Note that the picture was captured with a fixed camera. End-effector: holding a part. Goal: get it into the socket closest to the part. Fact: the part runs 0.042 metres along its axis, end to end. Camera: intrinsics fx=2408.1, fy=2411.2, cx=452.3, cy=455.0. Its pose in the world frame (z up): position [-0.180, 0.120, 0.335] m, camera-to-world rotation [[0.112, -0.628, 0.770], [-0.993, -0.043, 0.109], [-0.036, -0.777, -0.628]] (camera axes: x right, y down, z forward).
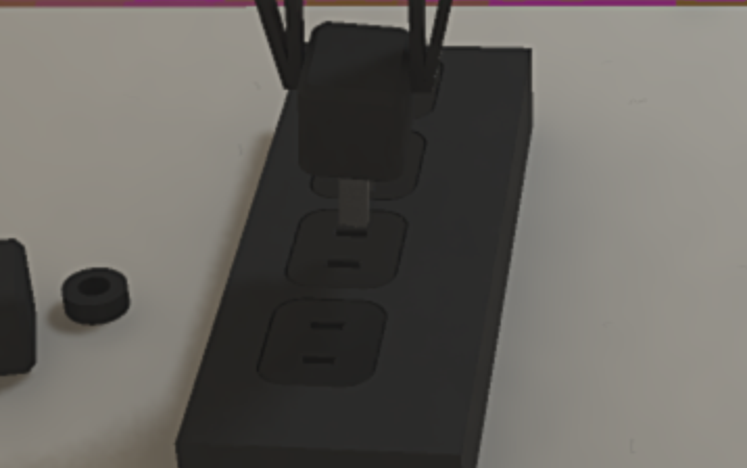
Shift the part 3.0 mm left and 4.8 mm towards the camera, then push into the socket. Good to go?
Not yet. That move goes the wrong way. Swing the part's top 3° left and 7° away from the camera, pivoting on its tip. Move the part 3.0 mm left and 4.8 mm away from the camera. Then push it straight in.
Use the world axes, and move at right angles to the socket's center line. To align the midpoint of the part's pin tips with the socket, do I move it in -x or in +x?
+x
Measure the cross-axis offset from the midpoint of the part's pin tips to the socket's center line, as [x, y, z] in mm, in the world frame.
[4.2, 3.8, 0.0]
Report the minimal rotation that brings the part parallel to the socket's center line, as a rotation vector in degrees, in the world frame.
[-5, 6, 0]
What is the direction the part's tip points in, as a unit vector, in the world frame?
[0.10, 0.08, -0.99]
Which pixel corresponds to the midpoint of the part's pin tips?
[357, 206]
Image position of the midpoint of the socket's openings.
[346, 247]
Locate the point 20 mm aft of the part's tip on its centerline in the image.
[357, 136]
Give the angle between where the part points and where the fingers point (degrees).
14
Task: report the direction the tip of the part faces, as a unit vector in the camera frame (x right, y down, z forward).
[-0.03, 0.70, 0.71]
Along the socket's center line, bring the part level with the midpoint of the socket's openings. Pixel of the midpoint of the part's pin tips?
[360, 258]
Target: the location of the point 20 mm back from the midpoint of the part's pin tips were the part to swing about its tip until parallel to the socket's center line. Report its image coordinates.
[351, 130]
